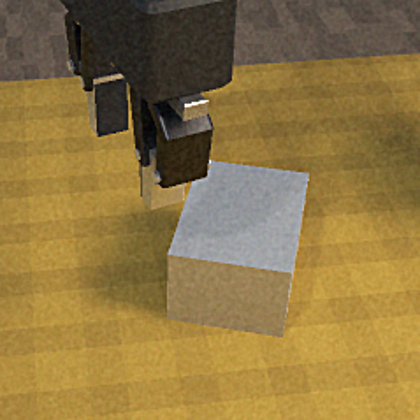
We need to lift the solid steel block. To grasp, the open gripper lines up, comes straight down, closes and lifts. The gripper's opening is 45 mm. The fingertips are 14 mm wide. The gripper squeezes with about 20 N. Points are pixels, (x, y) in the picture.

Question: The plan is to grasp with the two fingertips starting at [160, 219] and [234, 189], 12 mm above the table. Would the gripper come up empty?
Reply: Yes
